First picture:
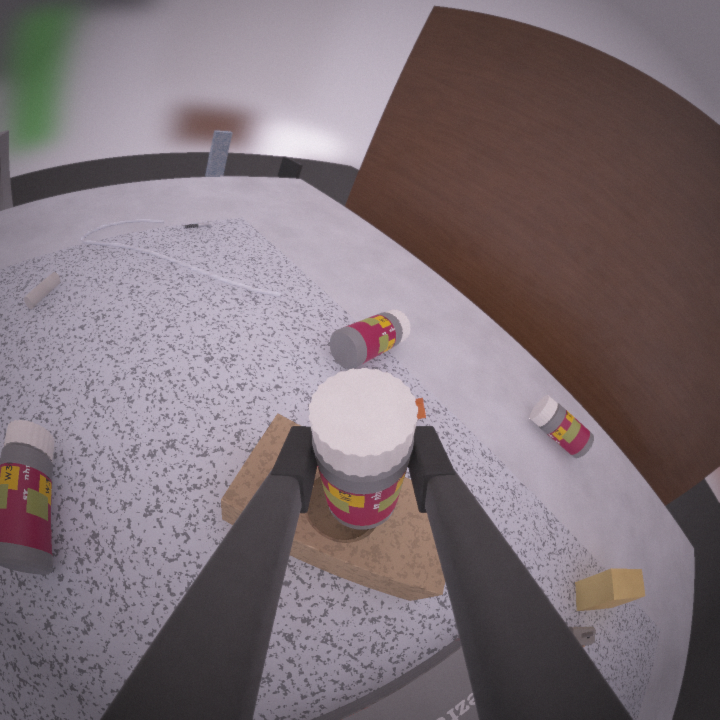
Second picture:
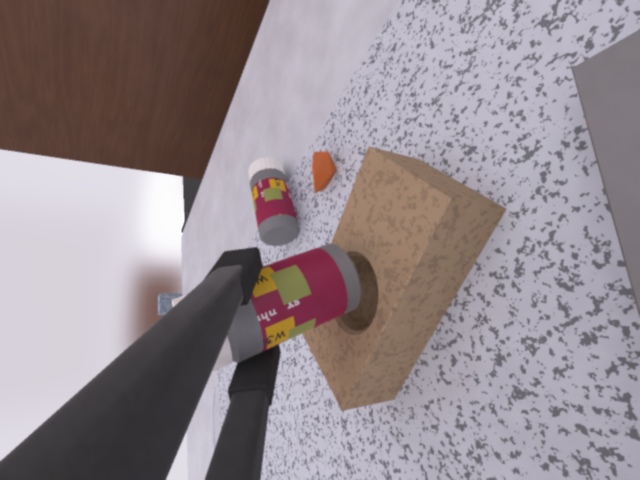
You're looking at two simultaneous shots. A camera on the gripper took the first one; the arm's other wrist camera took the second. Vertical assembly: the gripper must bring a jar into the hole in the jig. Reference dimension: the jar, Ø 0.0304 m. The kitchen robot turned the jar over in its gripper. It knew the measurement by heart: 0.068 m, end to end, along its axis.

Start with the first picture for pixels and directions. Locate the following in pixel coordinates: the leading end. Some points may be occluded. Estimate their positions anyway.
[362, 498]
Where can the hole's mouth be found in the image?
[342, 503]
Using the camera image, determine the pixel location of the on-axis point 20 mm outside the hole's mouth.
[358, 487]
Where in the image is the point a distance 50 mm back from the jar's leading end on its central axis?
[362, 442]
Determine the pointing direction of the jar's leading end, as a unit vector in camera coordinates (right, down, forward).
[0.00, 0.71, 0.71]
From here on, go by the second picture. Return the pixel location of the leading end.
[343, 275]
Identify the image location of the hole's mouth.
[351, 292]
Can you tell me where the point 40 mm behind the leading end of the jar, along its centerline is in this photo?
[258, 309]
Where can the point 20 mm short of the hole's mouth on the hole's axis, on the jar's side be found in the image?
[312, 292]
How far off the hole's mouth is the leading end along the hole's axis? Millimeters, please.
5 mm
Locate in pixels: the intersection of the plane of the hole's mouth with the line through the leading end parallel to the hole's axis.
[351, 275]
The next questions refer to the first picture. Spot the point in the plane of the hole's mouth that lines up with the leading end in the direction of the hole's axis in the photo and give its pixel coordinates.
[358, 501]
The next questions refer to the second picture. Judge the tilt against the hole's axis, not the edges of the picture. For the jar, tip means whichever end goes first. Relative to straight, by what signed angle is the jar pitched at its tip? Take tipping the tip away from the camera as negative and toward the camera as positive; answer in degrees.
+5°
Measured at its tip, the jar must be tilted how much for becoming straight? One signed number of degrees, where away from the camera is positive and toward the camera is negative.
+5°
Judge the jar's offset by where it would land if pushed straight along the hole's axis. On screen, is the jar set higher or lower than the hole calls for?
higher
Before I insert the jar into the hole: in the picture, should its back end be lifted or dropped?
Lifted
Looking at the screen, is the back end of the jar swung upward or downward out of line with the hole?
downward
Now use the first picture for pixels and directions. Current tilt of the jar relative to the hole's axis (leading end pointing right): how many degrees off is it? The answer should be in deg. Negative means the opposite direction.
20
